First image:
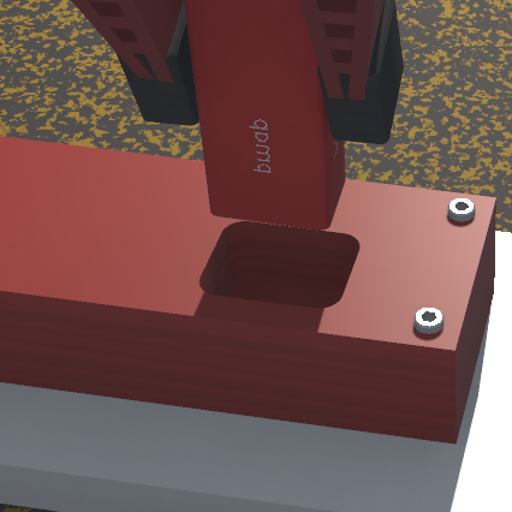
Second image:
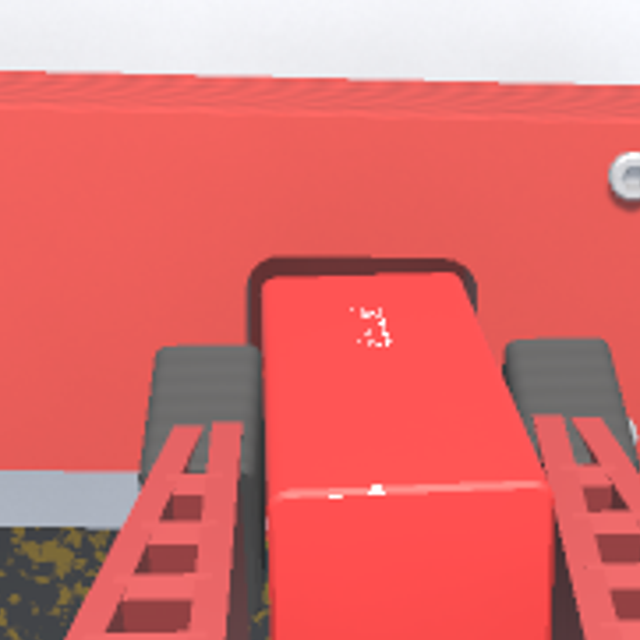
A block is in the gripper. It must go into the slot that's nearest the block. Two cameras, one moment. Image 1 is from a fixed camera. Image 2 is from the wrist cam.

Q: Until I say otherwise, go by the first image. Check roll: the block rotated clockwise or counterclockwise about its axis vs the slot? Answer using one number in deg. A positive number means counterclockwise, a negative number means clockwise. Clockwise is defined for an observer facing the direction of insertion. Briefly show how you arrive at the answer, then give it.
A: Across its leading end, its midline runs from (220, 188) to (338, 204)
Matched to the slot, that would run from (221, 187) to (337, 205)
So it's rolled about 2° counterclockwise
So: 2
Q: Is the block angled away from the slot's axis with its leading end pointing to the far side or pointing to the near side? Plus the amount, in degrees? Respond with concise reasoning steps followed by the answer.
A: If it were straight, the block would be seen about 51° from end-on
It's seen about 50° from end-on
Its back end leans 51 - 50 = 1° to the near side, so its leading end points to the far side
So: Far side, 1 degree
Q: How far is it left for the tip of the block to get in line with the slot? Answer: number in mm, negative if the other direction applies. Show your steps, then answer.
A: Leading end at (279, 196), slot at (280, 263)
Gap along the axis ≈ 11.7 mm
Pushed straight in, it lands at (286, 248)
Its miss has a component of 7.0 px right
Scale that way ≈ 5.82 px/mm
Offset = 7.0 / 5.82 = 1.2 mm
So: 1.2
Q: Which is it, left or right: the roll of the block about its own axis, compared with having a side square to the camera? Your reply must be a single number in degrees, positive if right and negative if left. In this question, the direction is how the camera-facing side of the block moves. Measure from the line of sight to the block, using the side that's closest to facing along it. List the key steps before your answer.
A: Across its leading end, its midline runs from (220, 188) to (338, 204)
Square to the camera, that would run from (218, 199) to (339, 193)
So it's rolled about 16° left
So: -16
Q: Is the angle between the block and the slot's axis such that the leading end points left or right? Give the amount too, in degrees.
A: Left, 2 degrees
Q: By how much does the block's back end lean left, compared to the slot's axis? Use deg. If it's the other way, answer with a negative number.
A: -2
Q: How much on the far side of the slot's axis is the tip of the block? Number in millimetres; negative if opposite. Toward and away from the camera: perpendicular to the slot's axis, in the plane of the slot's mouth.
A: 3.8
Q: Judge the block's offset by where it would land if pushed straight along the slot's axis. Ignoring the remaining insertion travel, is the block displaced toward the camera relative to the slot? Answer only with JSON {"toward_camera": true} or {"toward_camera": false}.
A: {"toward_camera": false}
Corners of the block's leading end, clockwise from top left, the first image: (232, 161), (347, 177), (328, 233), (208, 216)
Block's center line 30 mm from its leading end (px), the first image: (268, 45)
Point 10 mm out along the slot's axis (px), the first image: (275, 219)
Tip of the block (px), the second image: (362, 345)
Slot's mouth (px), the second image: (360, 344)
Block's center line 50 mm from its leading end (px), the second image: (410, 577)
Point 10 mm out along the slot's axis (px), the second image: (363, 376)
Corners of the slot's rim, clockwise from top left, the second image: (246, 254), (479, 259), (471, 430), (244, 427)
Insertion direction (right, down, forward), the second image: [-0.03, -0.27, 0.96]
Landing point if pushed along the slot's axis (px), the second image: (359, 309)
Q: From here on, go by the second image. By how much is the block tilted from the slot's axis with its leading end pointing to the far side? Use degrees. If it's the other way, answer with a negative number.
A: 0
